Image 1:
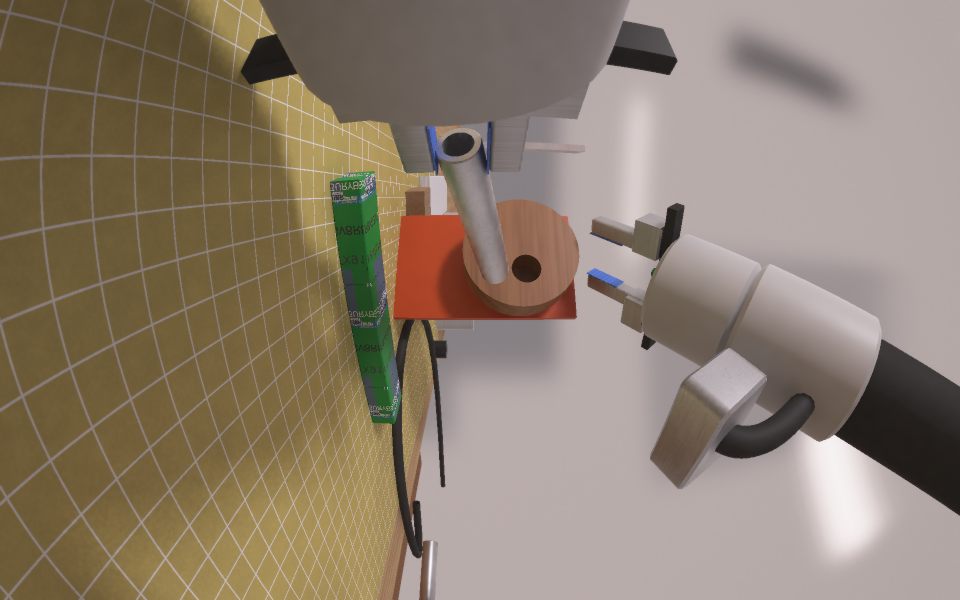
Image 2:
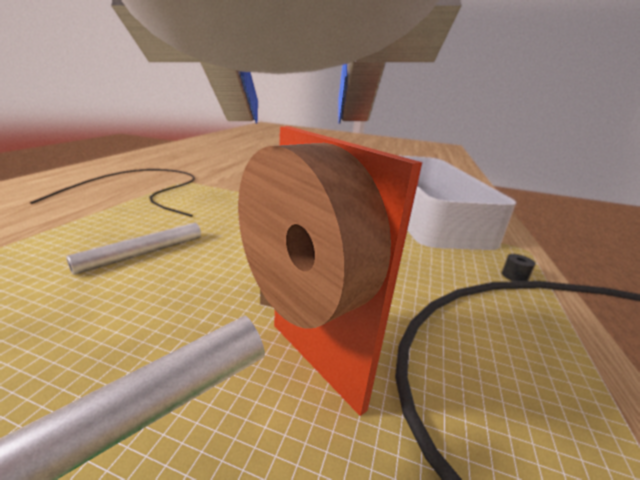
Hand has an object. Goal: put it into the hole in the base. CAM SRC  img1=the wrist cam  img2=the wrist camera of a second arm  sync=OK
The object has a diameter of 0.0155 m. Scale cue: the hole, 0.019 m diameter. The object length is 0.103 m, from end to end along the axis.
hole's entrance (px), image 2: x=299, y=248
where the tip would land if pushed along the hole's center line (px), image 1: x=493, y=286
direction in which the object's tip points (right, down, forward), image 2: [0.80, -0.34, 0.49]
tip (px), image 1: x=495, y=270
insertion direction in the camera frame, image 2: [0.78, -0.22, 0.59]
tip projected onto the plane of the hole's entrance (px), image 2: x=315, y=308
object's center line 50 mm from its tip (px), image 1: x=482, y=225
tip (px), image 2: x=253, y=336
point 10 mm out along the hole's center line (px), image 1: x=528, y=262

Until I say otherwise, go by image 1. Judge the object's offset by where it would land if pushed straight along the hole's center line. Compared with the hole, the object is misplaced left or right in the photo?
Left

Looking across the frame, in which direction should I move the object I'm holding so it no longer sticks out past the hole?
To the right.

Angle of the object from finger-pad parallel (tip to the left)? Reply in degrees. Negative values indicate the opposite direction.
-9

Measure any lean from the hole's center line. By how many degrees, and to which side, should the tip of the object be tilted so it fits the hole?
9° to the left

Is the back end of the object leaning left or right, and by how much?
Left, 9°

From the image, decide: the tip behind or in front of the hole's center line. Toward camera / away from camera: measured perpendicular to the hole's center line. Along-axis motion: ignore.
in front
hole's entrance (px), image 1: x=526, y=268

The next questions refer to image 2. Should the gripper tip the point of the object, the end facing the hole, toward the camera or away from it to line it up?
Away from it

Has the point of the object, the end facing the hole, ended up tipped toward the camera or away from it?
Toward the camera
